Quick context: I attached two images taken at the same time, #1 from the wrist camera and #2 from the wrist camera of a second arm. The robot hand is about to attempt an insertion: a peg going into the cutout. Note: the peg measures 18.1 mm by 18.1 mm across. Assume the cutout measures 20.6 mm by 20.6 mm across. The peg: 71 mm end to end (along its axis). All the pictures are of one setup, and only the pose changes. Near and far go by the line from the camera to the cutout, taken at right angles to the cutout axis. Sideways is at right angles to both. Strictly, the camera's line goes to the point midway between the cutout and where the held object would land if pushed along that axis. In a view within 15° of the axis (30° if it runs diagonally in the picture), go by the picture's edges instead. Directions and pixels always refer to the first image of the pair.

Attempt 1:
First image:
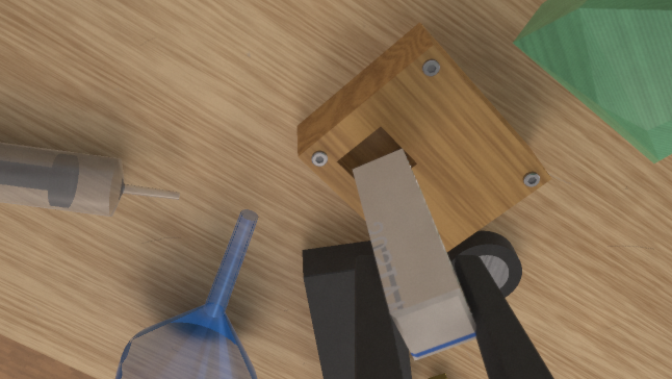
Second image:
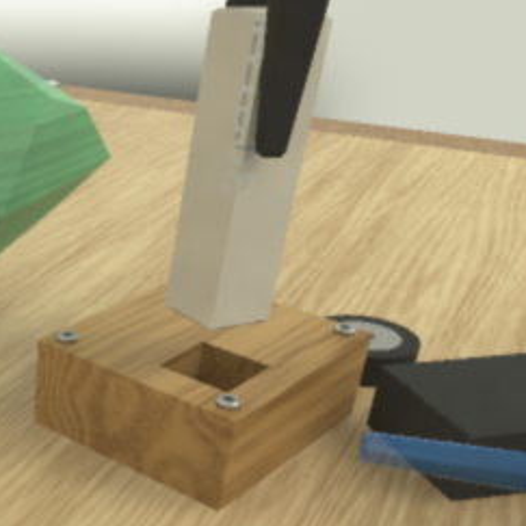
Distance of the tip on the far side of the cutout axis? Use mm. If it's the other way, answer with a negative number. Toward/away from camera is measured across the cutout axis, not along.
-1.1
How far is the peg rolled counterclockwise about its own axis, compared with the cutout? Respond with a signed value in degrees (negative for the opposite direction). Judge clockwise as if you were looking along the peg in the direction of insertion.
-18
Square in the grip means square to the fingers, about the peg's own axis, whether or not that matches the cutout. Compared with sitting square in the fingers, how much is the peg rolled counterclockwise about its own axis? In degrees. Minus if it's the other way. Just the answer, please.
24
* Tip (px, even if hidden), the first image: x=386, y=177

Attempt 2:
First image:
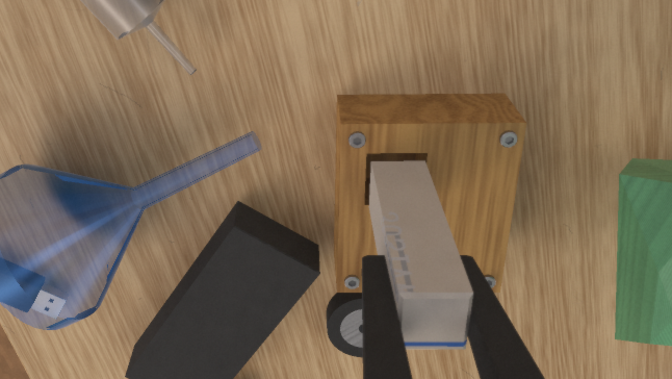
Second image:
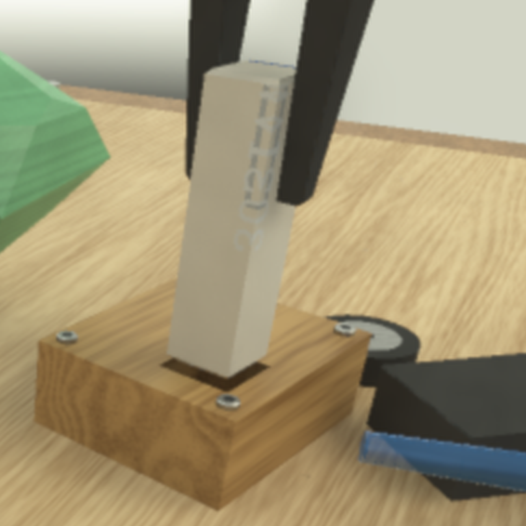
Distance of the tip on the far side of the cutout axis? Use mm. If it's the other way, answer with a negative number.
0.0
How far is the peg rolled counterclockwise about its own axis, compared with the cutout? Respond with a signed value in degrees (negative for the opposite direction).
0
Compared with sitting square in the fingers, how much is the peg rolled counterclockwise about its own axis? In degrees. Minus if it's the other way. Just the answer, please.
0
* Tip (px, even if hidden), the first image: x=396, y=183

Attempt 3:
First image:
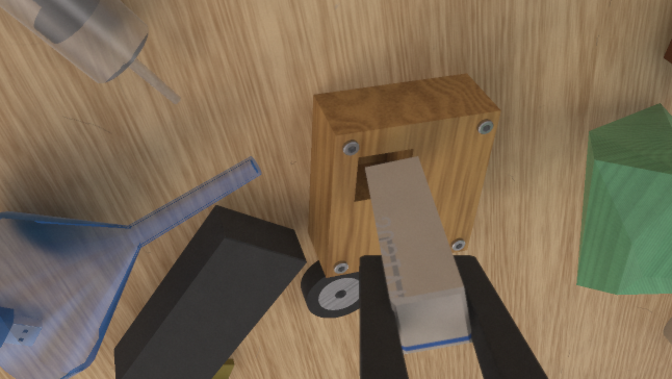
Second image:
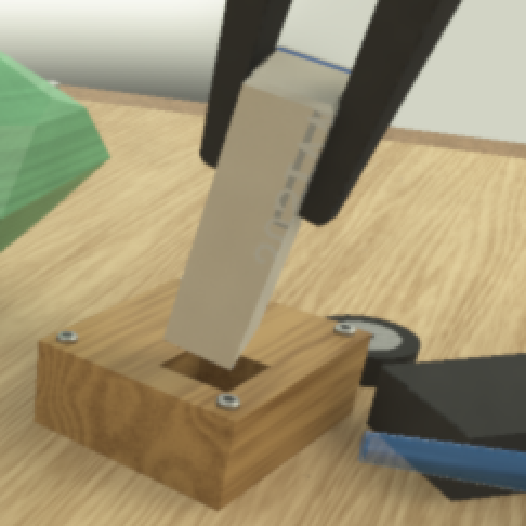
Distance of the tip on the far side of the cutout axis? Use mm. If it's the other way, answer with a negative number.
-4.1
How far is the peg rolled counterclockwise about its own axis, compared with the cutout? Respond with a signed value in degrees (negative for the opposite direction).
13
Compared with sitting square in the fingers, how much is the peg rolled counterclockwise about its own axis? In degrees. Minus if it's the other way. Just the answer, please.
13
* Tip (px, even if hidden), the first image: x=395, y=183

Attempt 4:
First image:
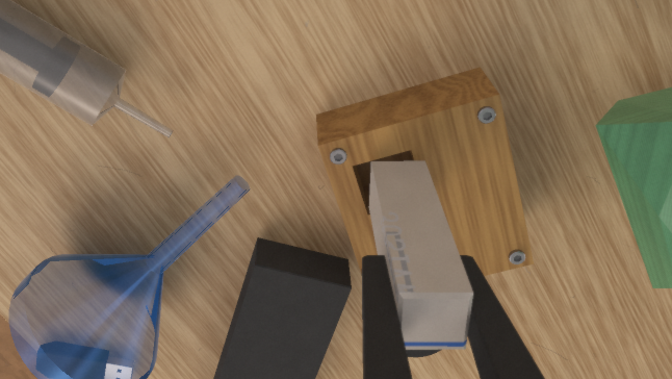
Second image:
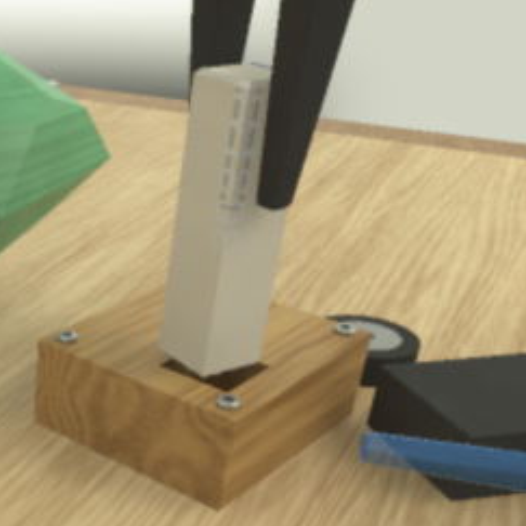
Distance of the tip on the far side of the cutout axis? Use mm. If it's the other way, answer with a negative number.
-0.3
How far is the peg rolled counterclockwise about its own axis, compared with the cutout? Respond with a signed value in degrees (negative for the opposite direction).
-17
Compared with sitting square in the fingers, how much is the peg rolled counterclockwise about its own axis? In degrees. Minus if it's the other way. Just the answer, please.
0
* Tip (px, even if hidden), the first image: x=396, y=183

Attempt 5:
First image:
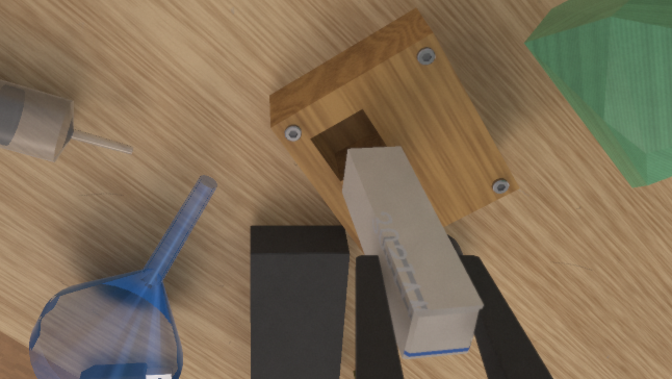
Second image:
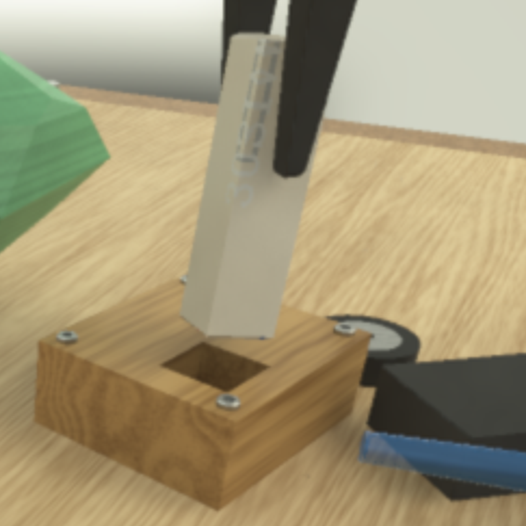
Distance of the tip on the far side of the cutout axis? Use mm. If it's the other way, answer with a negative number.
5.7
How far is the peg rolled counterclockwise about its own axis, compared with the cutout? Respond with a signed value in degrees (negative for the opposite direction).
-35
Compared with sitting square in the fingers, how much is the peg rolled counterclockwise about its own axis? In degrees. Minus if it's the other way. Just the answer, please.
-4
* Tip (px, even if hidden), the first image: x=370, y=167

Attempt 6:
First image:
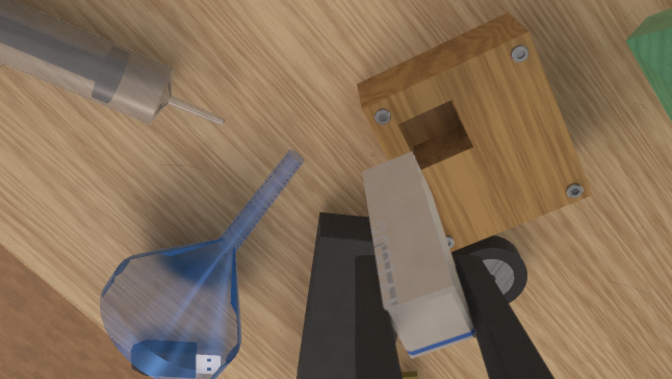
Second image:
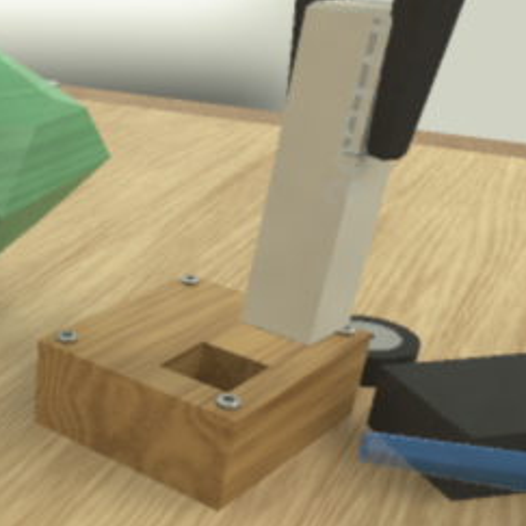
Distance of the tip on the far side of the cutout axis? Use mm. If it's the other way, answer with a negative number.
3.2
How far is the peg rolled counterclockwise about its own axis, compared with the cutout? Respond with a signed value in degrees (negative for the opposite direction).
-1
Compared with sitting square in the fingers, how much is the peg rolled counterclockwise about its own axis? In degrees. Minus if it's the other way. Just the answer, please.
26
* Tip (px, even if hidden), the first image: x=396, y=180
